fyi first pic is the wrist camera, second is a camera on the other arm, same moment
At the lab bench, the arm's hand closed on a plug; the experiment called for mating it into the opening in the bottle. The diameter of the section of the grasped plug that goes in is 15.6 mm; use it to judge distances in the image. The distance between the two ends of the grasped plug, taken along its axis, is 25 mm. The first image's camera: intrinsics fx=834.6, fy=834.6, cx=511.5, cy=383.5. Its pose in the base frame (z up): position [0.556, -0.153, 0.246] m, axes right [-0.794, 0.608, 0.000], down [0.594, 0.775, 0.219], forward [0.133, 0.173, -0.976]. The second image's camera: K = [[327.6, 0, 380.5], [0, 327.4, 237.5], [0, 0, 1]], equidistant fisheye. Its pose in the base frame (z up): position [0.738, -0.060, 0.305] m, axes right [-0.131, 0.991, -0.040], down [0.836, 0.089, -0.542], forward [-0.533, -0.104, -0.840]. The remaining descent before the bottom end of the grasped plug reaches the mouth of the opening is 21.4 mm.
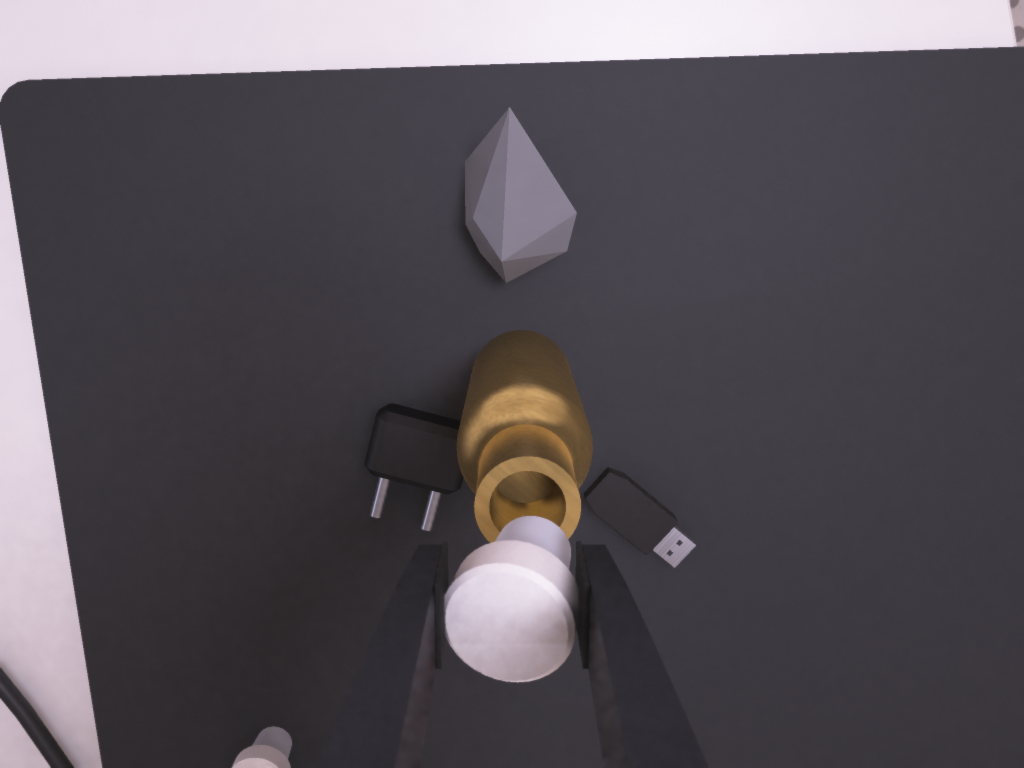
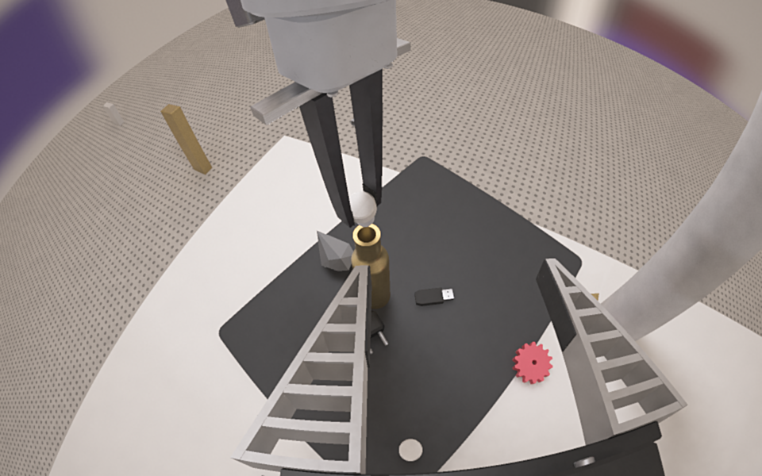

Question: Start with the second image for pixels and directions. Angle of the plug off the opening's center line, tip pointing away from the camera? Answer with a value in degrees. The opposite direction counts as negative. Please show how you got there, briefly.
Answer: If it were straight, the plug would be seen about 37° from end-on
It's seen about 26° from end-on
Its tail end leans 37 - 26 = 11° nearer to the camera, so its tip points further from the camera
So: +11

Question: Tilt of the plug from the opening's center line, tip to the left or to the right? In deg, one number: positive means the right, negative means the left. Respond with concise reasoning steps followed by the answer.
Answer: Tip at (365, 218)
20 mm back along its center line: (360, 207)
If it were straight, that would be at (363, 202)
The difference has a component of 2.8 px to the left
At about 1.38 px/mm, that's 2.8 / 1.38 = 2.0 mm
Its tail end leans asin(2.0 / 20) = 6° that way, so its tip points to the right
So: +6
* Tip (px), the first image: (533, 549)
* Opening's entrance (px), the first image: (527, 507)
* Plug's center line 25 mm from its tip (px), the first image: (505, 627)
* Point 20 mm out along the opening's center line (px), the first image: (529, 546)
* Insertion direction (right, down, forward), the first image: [0.00, -0.22, 0.98]
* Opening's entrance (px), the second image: (366, 234)
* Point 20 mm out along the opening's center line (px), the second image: (364, 220)
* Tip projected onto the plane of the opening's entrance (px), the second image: (367, 234)
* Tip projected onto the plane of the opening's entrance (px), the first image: (531, 508)
